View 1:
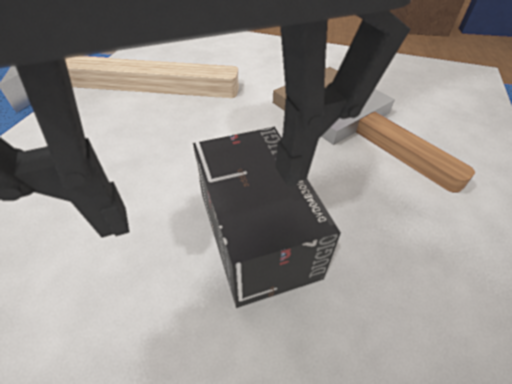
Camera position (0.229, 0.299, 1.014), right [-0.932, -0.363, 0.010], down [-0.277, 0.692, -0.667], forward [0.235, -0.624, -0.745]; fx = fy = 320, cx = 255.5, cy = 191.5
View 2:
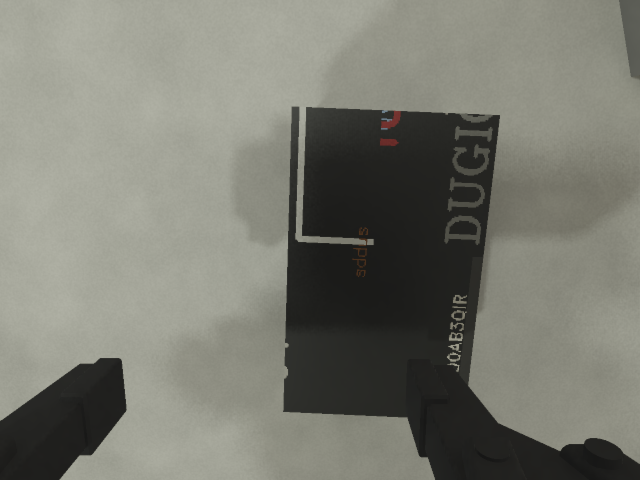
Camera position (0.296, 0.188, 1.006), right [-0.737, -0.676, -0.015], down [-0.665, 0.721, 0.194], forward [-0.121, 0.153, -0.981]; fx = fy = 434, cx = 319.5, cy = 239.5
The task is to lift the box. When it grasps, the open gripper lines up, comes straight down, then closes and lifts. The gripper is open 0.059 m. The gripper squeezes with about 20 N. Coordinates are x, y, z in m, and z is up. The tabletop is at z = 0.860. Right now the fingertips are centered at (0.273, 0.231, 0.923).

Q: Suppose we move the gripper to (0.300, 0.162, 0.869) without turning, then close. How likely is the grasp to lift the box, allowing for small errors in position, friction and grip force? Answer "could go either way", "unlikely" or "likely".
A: unlikely

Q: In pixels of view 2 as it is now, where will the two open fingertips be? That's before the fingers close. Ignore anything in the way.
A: (275, 79) and (473, 78)

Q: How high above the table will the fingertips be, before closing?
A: 0.009 m

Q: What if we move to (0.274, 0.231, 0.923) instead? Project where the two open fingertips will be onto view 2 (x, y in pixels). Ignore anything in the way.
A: (120, 380) and (401, 382)

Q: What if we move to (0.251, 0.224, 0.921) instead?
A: (230, 421) and (503, 423)
